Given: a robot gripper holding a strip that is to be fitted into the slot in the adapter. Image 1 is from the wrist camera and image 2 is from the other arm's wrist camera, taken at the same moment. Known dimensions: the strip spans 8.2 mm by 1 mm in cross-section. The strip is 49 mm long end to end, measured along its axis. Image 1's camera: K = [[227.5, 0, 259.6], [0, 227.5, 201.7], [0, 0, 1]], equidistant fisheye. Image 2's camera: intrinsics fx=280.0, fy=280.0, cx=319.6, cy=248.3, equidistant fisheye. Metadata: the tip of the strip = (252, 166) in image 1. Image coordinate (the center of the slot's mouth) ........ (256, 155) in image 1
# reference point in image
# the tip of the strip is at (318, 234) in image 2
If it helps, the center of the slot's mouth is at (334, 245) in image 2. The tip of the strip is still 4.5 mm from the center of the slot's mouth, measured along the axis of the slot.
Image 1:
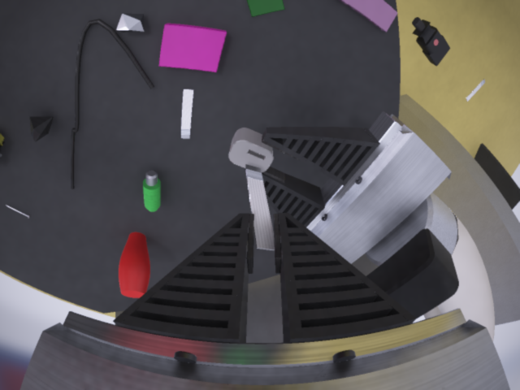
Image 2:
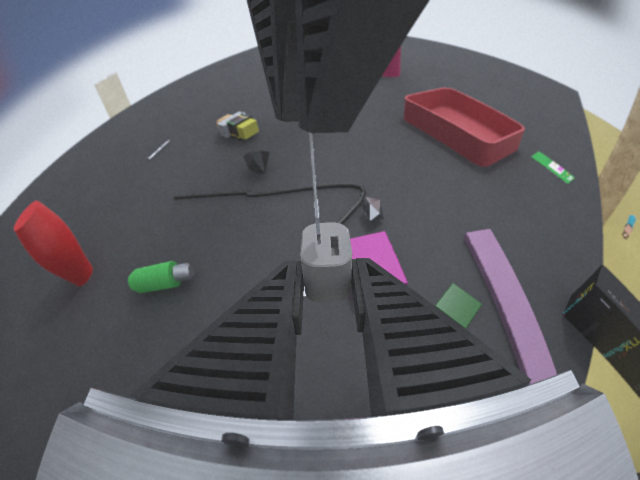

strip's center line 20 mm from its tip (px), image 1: (257, 194)
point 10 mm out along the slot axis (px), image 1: (256, 165)
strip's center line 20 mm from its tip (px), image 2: (314, 177)
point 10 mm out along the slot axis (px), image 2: (334, 217)
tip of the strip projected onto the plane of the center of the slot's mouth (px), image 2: (319, 246)
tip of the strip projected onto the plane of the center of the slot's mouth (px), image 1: (253, 162)
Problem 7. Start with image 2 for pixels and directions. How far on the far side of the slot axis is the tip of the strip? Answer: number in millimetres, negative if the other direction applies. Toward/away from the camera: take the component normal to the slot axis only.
-0.3
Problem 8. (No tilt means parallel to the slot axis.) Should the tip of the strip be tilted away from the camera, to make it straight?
No
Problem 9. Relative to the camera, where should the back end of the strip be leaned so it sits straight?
Away from the camera
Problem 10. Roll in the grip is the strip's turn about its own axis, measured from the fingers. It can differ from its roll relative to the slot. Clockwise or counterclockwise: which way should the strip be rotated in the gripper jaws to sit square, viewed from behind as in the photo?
Counterclockwise
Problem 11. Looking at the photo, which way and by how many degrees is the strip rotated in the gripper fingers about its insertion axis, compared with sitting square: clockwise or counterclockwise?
clockwise, 25.7°
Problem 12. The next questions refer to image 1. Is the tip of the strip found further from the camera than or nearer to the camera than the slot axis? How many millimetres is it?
4.5 mm further
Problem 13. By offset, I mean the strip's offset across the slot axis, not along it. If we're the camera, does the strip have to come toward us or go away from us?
toward us
